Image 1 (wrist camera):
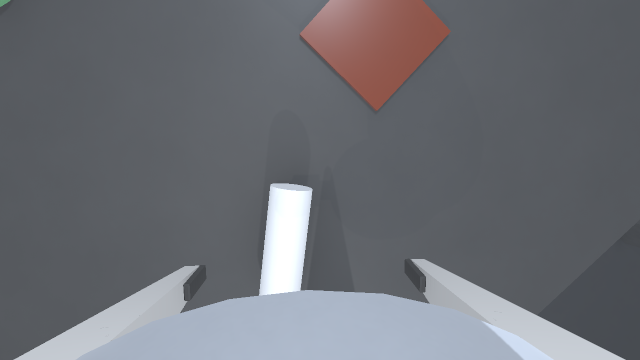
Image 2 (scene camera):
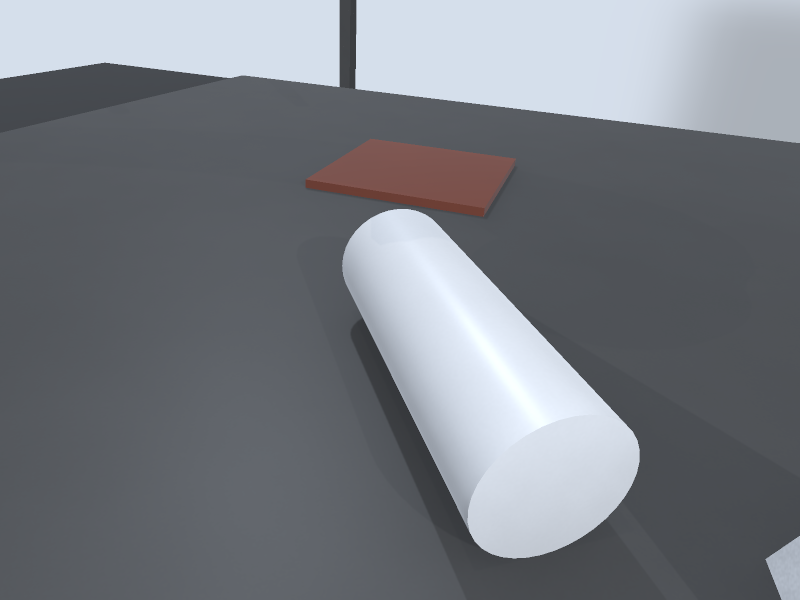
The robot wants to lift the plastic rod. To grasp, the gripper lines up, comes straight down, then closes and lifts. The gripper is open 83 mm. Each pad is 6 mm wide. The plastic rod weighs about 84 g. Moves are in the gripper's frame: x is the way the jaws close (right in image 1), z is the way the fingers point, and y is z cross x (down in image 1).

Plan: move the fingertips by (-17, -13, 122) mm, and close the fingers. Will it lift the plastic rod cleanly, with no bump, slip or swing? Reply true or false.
true

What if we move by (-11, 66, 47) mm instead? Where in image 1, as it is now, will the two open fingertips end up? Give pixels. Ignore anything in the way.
(220, 342) and (357, 336)

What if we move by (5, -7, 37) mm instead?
(238, 229) and (391, 225)

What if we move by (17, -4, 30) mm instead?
(259, 237) and (416, 233)

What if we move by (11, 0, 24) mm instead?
(244, 249) and (408, 245)
